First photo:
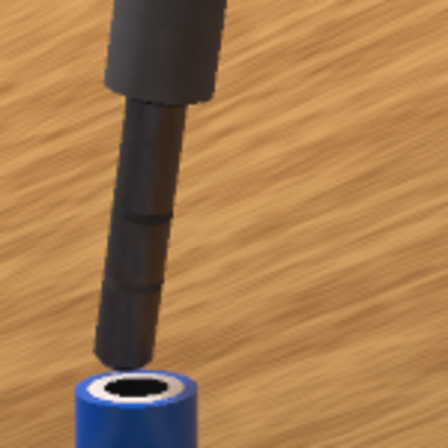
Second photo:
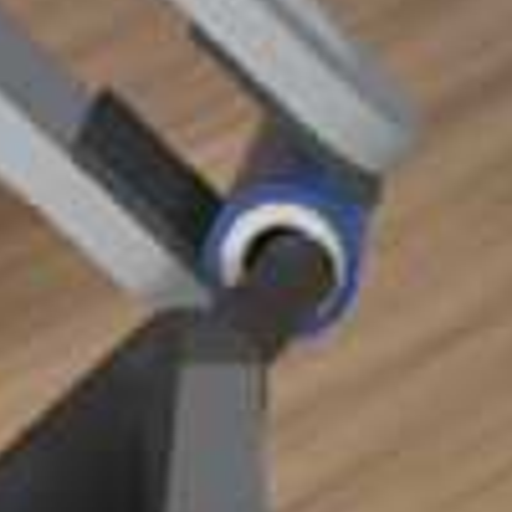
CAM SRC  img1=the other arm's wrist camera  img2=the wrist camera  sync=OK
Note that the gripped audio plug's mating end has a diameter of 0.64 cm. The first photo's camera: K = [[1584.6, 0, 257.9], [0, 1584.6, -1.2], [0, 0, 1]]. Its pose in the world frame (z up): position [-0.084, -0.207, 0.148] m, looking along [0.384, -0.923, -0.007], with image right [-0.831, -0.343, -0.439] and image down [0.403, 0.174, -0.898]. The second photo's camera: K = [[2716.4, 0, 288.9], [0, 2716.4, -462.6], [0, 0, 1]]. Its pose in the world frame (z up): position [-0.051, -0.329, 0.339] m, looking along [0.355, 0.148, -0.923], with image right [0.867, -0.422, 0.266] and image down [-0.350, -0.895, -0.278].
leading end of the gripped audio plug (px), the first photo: (122, 362)
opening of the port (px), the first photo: (136, 387)
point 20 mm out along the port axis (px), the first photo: (135, 198)
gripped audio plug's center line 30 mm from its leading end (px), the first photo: (158, 88)
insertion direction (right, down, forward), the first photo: [0.00, 1.00, 0.06]
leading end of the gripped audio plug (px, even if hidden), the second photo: (304, 269)
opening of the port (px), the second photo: (282, 264)
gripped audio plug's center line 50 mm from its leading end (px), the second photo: (95, 485)
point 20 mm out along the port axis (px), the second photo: (259, 336)
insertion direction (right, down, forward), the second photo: [0.08, 0.00, 1.00]
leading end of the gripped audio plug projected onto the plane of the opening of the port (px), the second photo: (306, 261)
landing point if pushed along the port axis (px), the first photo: (122, 384)
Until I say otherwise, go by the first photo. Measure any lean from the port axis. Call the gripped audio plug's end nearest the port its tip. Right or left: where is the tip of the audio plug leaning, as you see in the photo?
left
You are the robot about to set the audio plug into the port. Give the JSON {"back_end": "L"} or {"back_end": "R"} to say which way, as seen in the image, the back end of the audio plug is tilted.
{"back_end": "R"}
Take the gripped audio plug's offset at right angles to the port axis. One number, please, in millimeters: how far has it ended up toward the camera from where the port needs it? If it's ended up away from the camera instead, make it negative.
-1.4 mm
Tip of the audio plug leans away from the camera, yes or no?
Yes
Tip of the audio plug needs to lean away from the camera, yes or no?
No
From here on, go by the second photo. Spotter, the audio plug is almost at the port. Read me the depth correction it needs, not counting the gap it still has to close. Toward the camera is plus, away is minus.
-0.8 mm
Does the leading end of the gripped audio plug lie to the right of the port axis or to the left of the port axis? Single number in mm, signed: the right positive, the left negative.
1.8
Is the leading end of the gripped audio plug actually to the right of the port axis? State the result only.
yes
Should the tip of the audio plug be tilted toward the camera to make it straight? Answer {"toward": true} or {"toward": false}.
{"toward": false}
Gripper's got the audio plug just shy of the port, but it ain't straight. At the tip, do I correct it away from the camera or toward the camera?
Away
